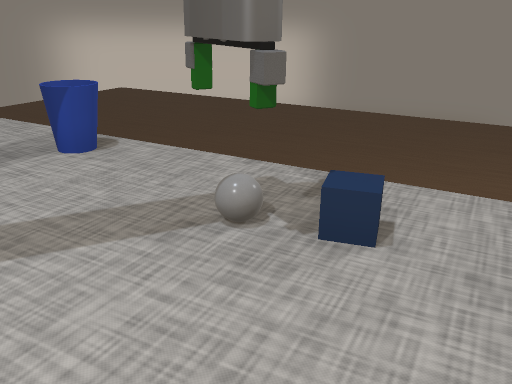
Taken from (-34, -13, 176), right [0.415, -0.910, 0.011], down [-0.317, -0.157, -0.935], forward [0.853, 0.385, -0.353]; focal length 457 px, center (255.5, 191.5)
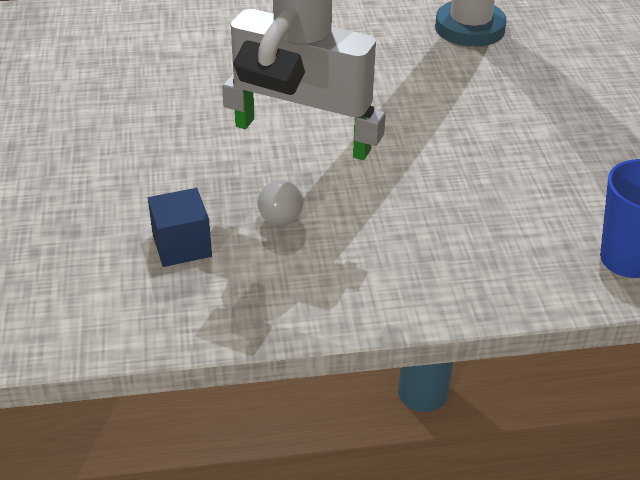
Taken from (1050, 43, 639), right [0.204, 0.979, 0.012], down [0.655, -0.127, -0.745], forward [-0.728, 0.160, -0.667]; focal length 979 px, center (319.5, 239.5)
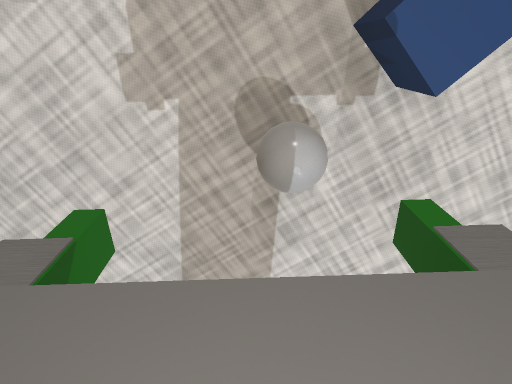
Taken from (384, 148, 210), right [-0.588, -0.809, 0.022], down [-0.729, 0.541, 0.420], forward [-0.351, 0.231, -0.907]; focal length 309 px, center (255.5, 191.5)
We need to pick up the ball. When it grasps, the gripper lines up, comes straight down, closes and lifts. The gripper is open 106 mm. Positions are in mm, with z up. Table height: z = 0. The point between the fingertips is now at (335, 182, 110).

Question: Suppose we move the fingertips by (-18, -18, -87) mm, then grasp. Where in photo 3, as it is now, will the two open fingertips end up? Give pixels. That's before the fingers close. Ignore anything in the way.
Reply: (208, 161) and (375, 156)

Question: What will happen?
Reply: It's held firmly, and lifts cleanly.

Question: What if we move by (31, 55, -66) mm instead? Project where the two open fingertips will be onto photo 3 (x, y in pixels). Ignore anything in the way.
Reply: (50, 179) and (235, 174)

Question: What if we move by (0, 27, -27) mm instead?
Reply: (95, 227) and (319, 220)

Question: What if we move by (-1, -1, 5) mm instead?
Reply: (109, 236) and (405, 227)

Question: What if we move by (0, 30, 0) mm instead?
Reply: (58, 267) and (326, 259)
